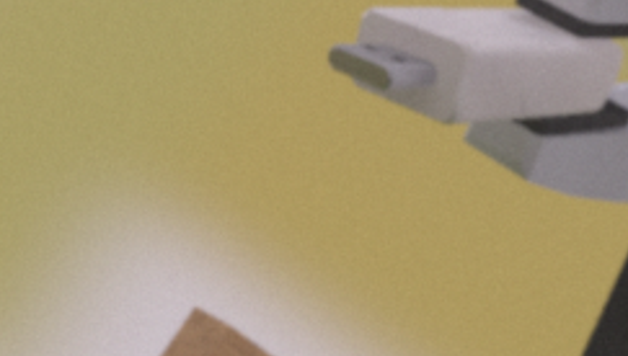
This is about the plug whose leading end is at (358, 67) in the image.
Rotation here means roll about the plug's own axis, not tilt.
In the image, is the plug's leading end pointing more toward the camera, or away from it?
Toward
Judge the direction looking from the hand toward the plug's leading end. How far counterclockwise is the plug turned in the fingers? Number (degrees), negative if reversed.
-8
